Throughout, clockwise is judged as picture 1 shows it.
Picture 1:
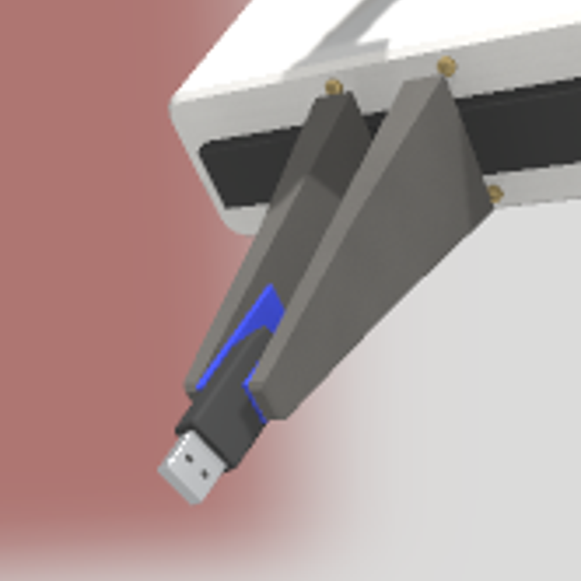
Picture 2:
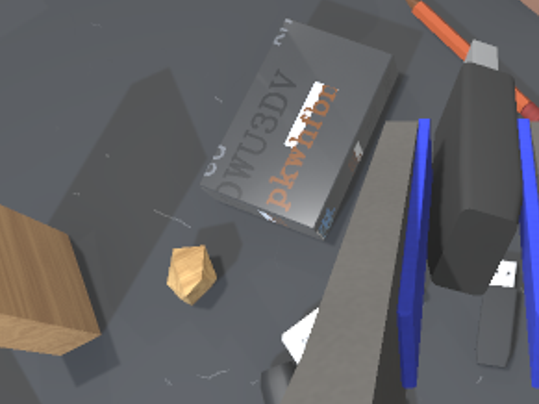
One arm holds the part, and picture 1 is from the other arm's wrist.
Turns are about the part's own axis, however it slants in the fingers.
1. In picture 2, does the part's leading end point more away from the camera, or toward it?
Away
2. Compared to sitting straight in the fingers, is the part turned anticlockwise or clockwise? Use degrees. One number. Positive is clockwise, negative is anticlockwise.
-20
